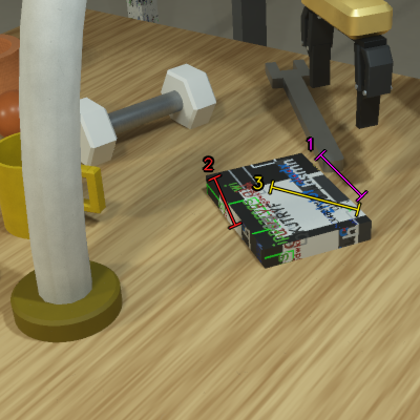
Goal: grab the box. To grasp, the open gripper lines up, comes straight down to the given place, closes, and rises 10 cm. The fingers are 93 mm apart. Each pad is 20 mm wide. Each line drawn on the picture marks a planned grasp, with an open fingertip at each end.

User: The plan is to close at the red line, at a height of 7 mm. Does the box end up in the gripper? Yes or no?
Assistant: No
